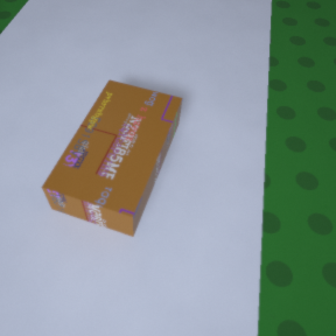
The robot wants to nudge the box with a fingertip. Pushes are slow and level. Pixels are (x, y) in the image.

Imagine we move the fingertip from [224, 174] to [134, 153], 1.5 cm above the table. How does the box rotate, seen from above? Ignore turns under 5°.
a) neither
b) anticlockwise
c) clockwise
a
